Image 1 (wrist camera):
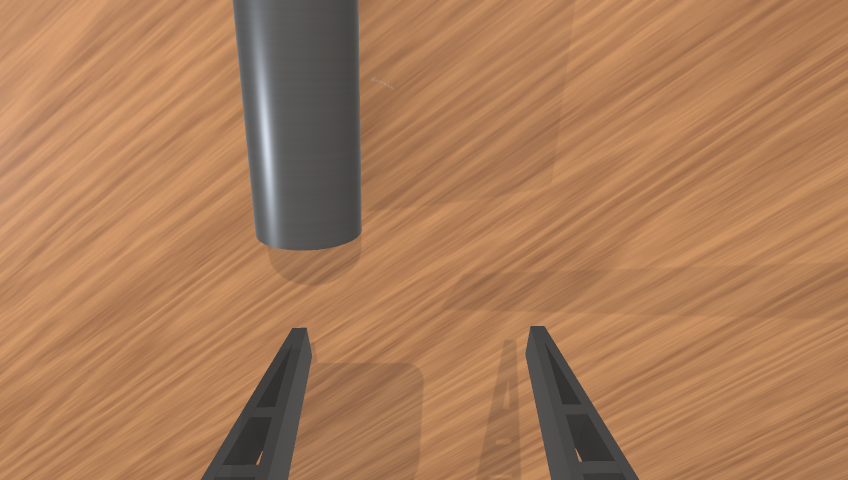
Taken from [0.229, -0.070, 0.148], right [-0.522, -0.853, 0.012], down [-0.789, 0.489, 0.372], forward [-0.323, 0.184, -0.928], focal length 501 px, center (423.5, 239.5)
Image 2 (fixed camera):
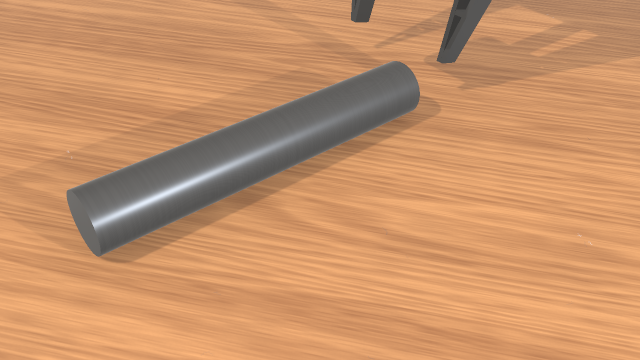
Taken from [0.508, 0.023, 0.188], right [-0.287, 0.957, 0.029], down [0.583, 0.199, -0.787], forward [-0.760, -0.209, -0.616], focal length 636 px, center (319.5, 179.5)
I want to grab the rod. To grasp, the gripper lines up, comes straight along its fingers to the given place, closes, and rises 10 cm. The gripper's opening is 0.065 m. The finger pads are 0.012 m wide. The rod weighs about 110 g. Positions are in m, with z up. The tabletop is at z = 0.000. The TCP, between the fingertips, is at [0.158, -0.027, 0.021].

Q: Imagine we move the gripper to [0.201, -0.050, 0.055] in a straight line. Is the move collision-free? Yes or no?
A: Yes
